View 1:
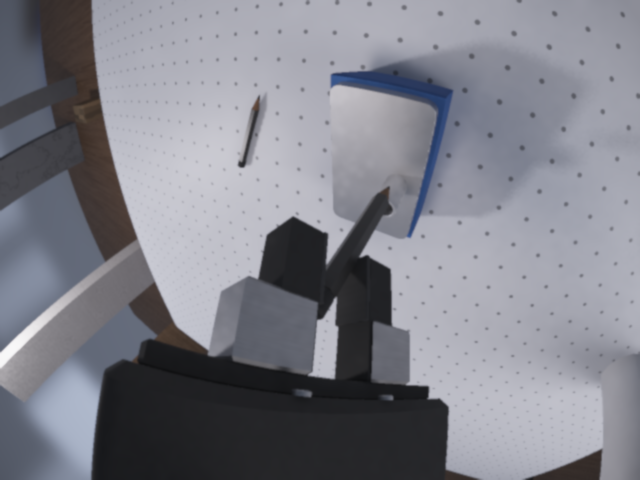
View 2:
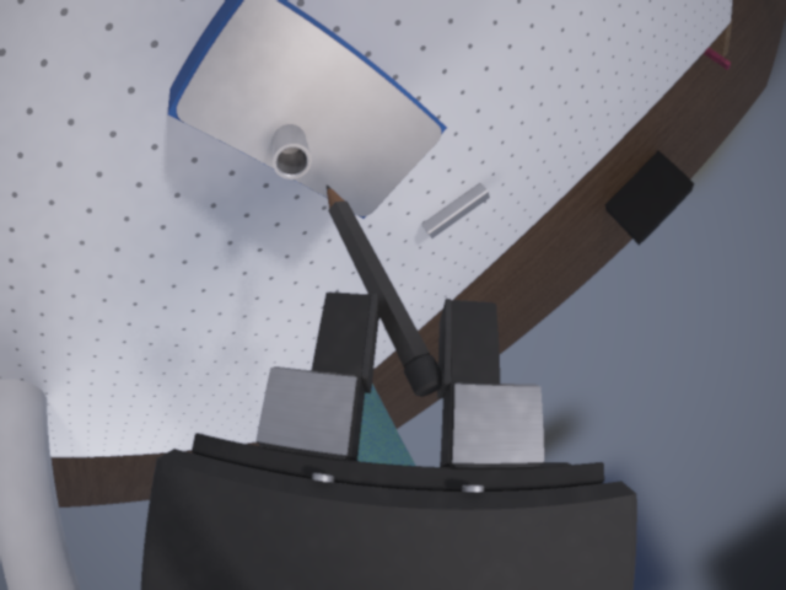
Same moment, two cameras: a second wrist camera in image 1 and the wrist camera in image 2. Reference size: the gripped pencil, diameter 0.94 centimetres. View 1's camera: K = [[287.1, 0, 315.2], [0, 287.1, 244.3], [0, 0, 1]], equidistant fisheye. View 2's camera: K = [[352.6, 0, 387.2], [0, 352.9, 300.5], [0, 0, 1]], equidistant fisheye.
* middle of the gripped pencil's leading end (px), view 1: (389, 186)
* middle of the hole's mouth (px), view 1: (383, 208)
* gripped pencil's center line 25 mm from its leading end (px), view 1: (375, 208)
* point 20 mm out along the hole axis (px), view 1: (371, 231)
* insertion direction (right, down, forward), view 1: [0.48, -0.71, 0.51]
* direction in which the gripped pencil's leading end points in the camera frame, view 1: [0.46, -0.58, 0.67]
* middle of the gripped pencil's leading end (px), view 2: (327, 185)
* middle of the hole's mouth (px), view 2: (292, 161)
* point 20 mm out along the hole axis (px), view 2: (295, 184)
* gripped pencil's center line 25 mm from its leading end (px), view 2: (346, 224)
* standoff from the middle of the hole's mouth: 0.2 mm
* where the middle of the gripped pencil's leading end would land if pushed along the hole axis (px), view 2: (327, 185)
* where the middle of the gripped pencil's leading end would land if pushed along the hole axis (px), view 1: (389, 186)
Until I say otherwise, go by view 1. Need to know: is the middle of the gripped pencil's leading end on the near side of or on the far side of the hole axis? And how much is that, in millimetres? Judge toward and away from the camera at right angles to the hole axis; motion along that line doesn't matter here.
18.0 mm to the near side
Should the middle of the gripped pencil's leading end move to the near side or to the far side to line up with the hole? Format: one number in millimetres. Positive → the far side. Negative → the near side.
18.0
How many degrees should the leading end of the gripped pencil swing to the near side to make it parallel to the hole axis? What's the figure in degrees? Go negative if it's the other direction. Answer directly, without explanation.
11.7
